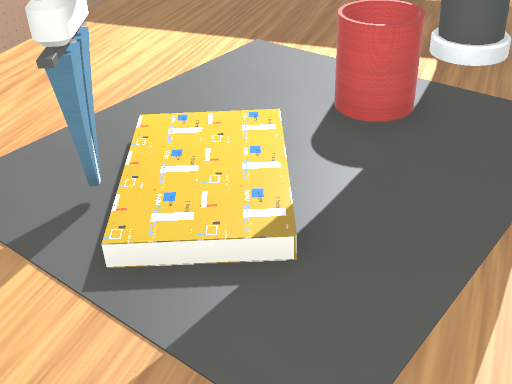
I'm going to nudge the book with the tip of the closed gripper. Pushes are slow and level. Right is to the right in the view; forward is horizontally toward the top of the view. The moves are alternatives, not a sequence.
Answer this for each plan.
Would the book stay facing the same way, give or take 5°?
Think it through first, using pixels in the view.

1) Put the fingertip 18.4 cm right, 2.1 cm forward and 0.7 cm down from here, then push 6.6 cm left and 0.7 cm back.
Center of mass: (206, 176)
Path: (325, 169) to (245, 176)
Looking along the push, its line passes 0.1 cm right of the center of mass.
That leaves almost no lever to turn it.
Answer: Yes.

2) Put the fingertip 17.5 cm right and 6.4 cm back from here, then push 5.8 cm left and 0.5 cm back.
Center of mass: (206, 176)
Path: (324, 224) to (240, 231)
Looking along the push, its line passes 8.1 cm left of the center of mass.
Pushing on the left turns it clockwise.
Answer: No.

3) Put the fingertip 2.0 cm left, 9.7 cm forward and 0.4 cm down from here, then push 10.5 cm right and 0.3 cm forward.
Center of mass: (206, 176)
Path: (97, 131) to (210, 126)
Looking along the push, its line passes 9.0 cm left of the center of mass.
Pushing on the left turns it clockwise.
Answer: No.

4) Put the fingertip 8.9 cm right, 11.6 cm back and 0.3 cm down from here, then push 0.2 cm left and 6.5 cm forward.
Center of mass: (206, 176)
Path: (195, 282) to (200, 221)
Looking along the push, its line passes 0.2 cm left of the center of mass.
That leaves almost no lever to turn it.
Answer: Yes.

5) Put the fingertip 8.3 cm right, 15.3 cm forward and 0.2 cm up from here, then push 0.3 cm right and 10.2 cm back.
Center of mass: (206, 176)
Path: (212, 96) to (208, 146)
The line of the push goes through the center of mass.
That leaves almost no lever to turn it.
Answer: Yes.

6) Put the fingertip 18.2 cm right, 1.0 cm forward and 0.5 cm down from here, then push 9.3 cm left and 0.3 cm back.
Center of mass: (206, 176)
Path: (325, 175) to (209, 180)
Looking along the push, its line passes 0.3 cm left of the center of mass.
That leaves almost no lever to turn it.
Answer: Yes.

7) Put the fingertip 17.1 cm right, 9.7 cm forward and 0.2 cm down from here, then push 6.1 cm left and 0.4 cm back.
Center of mass: (206, 176)
Path: (304, 123) to (237, 126)
Looking along the push, its line passes 8.1 cm right of the center of mass.
Pushing on the right turns it counterclockwise.
Answer: No.

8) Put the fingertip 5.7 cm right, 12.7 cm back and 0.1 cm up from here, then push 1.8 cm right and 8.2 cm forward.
Center of mass: (206, 176)
Path: (141, 290) to (184, 212)
The line of the push goes through the center of mass.
That leaves almost no lever to turn it.
Answer: Yes.
